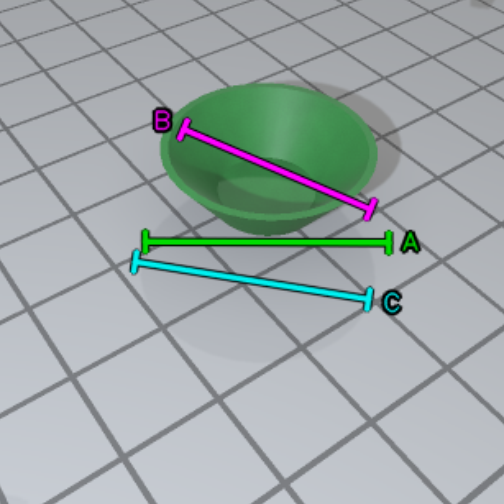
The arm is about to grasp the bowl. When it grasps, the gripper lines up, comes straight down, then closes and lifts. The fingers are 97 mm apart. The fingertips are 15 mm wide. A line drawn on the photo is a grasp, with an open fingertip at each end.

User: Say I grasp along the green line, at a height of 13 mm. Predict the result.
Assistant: A finger catches its edge, and pushes it aside.
